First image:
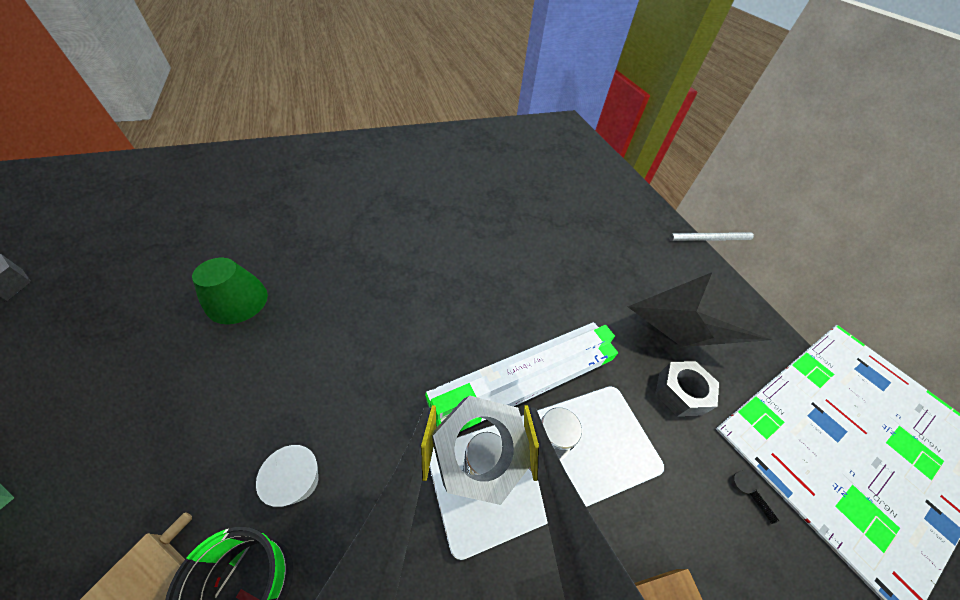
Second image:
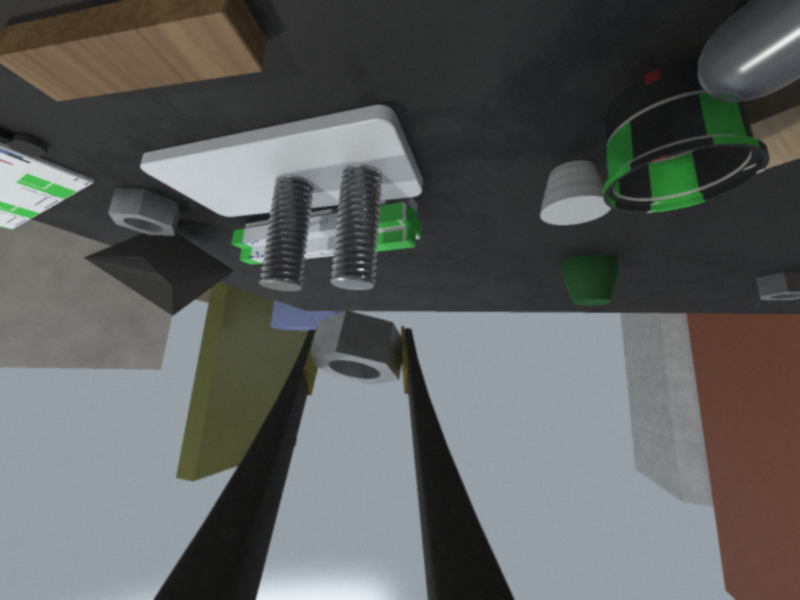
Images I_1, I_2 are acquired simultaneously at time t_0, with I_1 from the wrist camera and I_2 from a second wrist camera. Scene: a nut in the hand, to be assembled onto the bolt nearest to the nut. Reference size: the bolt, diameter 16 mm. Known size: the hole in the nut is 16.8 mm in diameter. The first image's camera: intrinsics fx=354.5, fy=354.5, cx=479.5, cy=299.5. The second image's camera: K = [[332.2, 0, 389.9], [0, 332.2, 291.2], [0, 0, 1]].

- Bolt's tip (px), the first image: (487, 453)
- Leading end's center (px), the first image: (476, 445)
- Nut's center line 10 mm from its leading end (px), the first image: (482, 447)
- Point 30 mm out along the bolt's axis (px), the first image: (497, 425)
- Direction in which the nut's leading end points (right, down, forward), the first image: [-0.18, 0.32, 0.93]
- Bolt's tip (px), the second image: (352, 285)
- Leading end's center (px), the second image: (363, 331)
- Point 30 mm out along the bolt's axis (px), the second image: (344, 372)
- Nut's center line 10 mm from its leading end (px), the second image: (356, 359)
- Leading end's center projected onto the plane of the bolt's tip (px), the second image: (366, 284)
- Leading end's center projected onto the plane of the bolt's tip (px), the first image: (473, 458)
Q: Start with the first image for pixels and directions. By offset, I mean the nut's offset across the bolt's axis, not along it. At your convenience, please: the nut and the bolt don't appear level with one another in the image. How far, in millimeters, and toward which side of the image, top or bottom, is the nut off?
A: Toward the bottom, 1.7 mm
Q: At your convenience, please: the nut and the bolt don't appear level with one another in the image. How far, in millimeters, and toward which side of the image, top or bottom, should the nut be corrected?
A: Toward the top, 1.7 mm
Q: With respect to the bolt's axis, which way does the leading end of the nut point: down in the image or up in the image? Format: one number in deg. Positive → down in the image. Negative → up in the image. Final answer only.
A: -17.9
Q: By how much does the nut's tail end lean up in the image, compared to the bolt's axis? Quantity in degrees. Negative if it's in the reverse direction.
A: -17.9
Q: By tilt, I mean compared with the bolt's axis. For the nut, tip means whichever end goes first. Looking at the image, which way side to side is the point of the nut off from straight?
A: Left
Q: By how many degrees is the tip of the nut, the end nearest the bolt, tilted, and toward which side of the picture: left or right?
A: 6.3° to the left
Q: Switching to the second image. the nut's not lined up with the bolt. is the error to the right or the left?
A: to the right
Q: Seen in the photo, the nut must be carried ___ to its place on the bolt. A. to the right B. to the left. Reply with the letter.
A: B
